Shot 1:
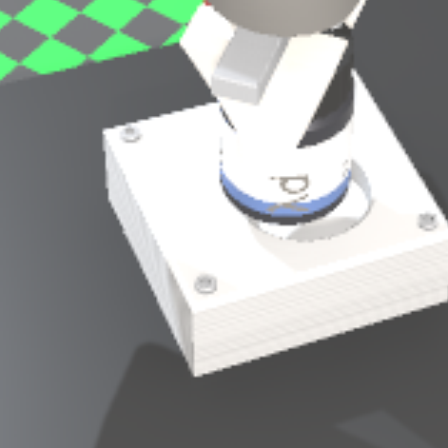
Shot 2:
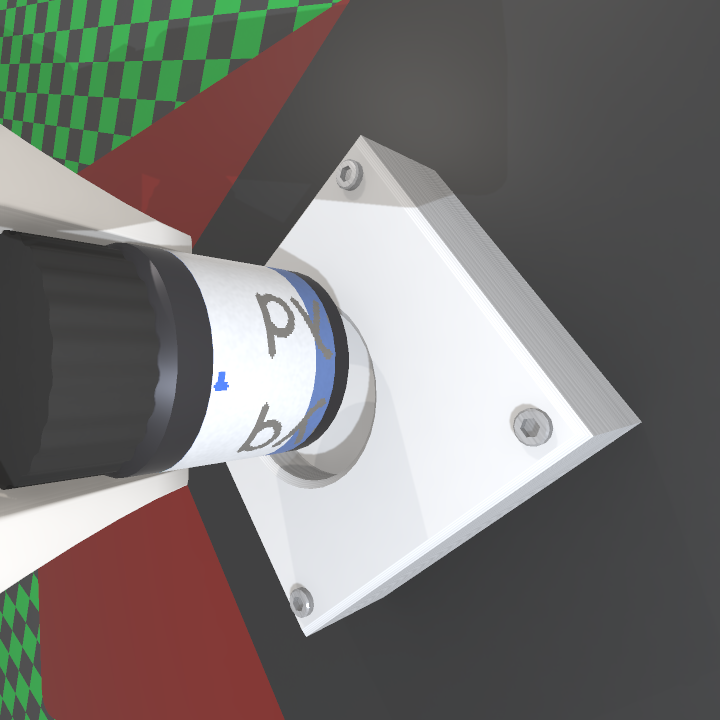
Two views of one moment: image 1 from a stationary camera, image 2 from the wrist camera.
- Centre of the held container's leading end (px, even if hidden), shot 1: (285, 183)
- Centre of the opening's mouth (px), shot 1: (303, 186)
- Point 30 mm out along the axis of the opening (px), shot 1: (306, 101)
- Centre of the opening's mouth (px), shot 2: (300, 392)
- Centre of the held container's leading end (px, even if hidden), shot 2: (289, 361)
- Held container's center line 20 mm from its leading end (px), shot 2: (195, 360)
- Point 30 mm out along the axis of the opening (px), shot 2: (162, 399)
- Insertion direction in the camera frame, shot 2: [0.64, 0.01, 0.77]
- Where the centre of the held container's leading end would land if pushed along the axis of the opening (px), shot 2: (312, 361)
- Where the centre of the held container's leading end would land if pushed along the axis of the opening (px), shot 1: (284, 199)

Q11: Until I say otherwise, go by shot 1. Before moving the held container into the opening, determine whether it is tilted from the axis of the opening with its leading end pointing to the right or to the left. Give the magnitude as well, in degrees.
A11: 0°

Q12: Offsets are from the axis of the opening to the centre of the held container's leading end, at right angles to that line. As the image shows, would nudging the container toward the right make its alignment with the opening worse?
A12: No

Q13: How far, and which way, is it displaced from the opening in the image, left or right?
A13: 5 mm left

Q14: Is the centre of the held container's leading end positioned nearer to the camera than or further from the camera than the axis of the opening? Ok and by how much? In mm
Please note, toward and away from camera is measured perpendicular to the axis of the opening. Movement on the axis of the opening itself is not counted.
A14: 5 mm nearer

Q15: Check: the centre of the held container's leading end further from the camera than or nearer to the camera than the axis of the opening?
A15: Nearer

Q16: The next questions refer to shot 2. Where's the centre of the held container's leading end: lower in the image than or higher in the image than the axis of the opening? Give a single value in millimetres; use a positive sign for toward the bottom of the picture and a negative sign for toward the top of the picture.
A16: -6

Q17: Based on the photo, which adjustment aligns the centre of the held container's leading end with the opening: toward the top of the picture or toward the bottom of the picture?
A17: Down
